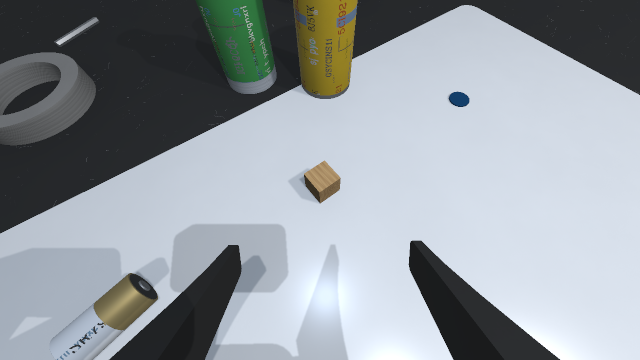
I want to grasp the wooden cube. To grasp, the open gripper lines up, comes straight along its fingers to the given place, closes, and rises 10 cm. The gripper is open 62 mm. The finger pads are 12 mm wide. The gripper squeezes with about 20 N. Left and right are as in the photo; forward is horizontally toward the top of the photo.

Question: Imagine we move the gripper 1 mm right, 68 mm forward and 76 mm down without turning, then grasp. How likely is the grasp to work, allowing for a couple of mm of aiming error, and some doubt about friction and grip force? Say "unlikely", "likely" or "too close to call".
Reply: unlikely
